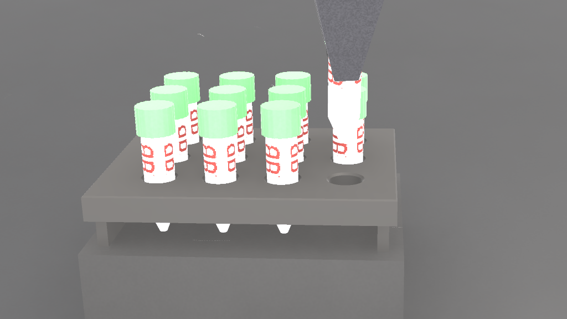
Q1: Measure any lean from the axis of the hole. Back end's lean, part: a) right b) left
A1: a
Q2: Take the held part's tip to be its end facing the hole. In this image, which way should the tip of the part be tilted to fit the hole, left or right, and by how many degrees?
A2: Right, 2 degrees
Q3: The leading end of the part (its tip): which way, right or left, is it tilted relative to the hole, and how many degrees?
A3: Left, 2°
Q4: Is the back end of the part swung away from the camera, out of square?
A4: No
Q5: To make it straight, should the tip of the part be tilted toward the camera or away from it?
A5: The tip should be tilted 12° toward the camera.
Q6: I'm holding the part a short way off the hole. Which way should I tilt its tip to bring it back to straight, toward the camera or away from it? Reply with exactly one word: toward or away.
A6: toward
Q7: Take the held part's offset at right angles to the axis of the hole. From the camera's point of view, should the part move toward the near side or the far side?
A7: Toward the near side.
